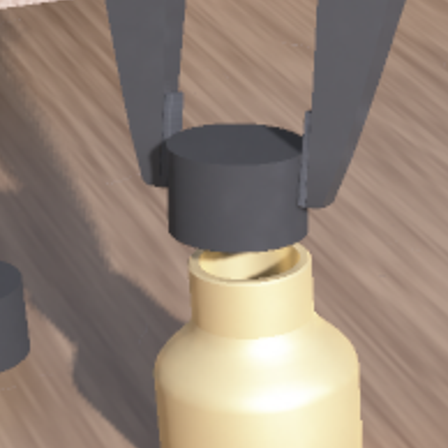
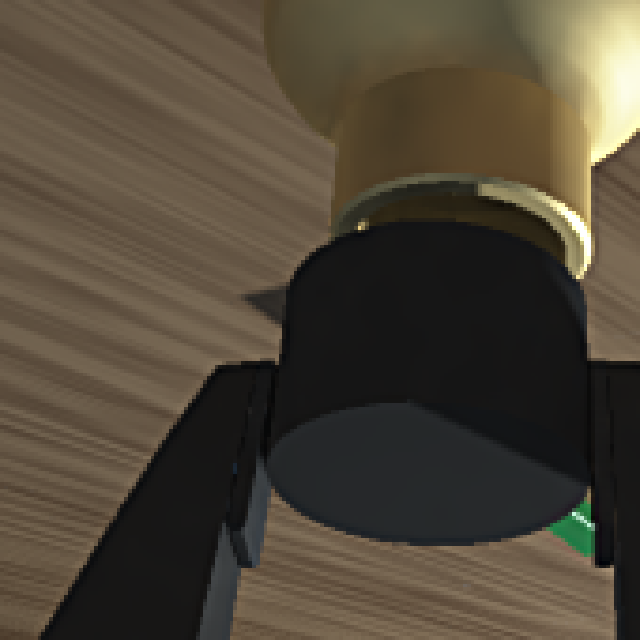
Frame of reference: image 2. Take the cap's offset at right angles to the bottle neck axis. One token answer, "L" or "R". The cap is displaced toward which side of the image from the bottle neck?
L
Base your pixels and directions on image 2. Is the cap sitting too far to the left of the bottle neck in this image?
Yes
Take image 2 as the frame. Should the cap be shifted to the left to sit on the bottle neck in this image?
No
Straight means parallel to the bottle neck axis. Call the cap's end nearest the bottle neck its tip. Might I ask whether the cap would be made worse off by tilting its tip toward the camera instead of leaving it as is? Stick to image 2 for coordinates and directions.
No
